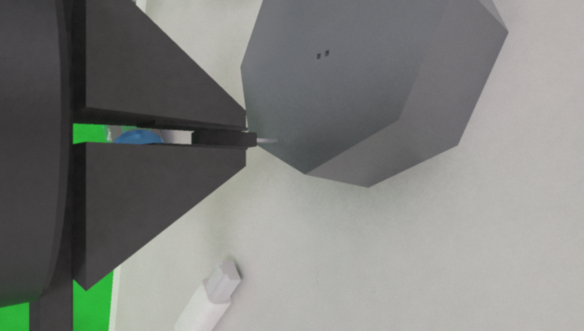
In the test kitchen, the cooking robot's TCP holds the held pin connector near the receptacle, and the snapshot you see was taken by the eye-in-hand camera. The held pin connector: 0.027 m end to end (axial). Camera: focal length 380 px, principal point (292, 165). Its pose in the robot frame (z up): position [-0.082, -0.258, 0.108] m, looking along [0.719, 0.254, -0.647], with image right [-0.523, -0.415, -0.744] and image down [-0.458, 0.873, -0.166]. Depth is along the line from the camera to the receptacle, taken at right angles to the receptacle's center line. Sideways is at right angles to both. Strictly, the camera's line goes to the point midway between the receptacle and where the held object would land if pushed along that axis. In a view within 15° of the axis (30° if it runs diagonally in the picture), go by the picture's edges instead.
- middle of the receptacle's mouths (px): (322, 54)
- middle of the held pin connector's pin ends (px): (274, 141)
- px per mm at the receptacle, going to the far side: 2.1
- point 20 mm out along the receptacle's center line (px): (271, 29)
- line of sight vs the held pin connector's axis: 63.4°

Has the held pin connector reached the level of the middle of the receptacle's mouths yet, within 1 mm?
yes
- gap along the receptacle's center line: 1 mm
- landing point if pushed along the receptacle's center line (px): (276, 141)

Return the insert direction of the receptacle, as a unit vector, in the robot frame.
[0.00, 0.00, -1.00]

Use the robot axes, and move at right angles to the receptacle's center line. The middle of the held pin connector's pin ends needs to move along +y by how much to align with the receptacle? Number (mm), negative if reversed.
-31

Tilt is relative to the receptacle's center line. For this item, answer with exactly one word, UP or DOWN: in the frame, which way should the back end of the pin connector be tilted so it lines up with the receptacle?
UP

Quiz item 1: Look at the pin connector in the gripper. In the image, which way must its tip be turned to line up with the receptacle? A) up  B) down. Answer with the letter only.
B

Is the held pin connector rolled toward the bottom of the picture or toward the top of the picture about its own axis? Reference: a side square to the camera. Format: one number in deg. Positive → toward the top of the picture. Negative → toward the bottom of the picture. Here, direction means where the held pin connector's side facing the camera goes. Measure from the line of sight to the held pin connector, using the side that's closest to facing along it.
5.0

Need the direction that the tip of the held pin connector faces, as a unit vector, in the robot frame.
[-0.10, -0.24, -0.96]

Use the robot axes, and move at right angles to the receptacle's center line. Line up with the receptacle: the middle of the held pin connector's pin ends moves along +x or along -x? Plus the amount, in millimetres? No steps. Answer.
3 mm -x

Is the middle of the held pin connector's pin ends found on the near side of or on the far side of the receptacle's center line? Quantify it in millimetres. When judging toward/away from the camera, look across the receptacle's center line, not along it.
7 mm to the far side

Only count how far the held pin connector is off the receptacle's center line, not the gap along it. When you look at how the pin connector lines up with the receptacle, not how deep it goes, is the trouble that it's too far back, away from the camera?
Yes

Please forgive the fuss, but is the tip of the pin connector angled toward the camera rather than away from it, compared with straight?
Yes

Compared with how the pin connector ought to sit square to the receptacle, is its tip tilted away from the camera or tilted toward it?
Toward it
